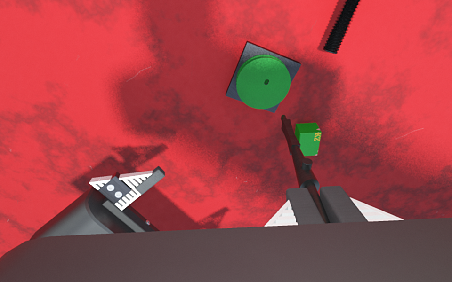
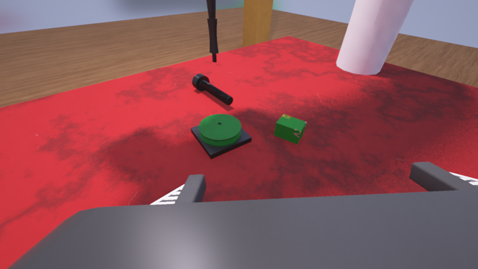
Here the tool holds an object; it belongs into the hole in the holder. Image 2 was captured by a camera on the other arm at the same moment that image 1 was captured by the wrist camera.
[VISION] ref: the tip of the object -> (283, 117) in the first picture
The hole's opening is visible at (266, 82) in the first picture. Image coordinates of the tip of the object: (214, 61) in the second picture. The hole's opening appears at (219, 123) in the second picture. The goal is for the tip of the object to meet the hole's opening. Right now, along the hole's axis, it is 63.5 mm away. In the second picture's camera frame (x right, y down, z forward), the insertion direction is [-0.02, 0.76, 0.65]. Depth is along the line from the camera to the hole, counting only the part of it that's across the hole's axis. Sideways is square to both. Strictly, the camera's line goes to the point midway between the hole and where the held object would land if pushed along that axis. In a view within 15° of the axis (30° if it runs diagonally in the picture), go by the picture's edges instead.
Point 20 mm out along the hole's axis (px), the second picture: (218, 107)
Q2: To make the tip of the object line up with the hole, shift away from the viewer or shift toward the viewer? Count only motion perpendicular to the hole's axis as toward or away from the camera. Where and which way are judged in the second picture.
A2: Toward
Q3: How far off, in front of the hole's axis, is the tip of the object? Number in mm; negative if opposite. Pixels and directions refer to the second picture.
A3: -3.1
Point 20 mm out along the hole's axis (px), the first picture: (270, 92)
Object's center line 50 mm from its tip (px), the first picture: (304, 174)
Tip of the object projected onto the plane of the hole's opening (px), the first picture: (268, 78)
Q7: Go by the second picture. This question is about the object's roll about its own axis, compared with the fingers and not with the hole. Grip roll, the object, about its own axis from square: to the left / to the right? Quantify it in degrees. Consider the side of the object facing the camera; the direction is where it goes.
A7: Can't tell exactly from this view: probably between 33° left and 18° right. A closer look or another angle would help.
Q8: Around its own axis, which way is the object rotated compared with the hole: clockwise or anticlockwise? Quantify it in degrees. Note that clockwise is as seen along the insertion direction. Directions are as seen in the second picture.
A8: Hard to tell from this view: somewhere between 0° and 51° anticlockwise. I'd look again from closer, or from another side.
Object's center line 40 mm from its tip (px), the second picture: (211, 5)
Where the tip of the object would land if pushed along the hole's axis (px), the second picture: (218, 122)
